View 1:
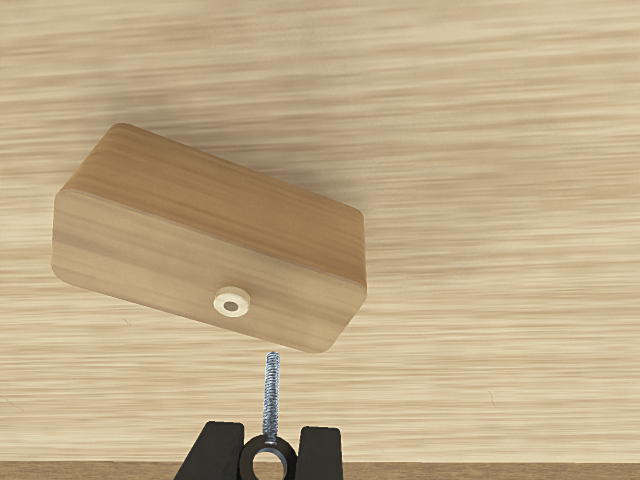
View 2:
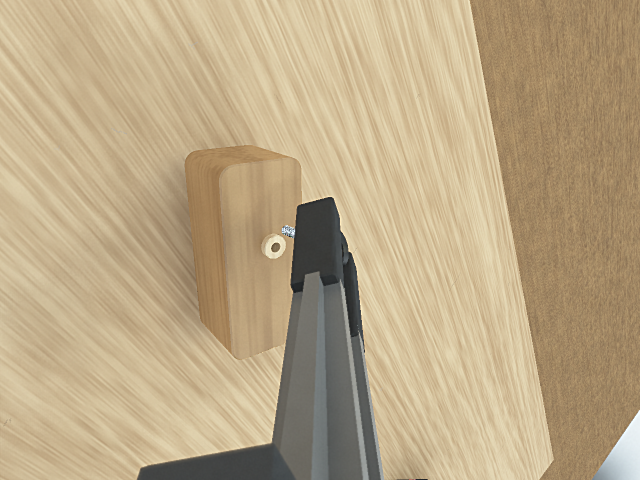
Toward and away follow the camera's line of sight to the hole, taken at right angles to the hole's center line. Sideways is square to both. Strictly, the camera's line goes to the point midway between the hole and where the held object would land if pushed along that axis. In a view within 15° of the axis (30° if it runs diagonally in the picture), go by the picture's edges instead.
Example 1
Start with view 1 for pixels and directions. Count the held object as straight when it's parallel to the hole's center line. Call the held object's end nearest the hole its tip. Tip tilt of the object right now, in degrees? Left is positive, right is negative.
+4.9°
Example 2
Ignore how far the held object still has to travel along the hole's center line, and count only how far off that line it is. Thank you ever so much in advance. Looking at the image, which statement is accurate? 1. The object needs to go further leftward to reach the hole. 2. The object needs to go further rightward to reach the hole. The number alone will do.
1
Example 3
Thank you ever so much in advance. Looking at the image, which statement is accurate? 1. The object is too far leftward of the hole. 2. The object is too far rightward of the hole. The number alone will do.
2
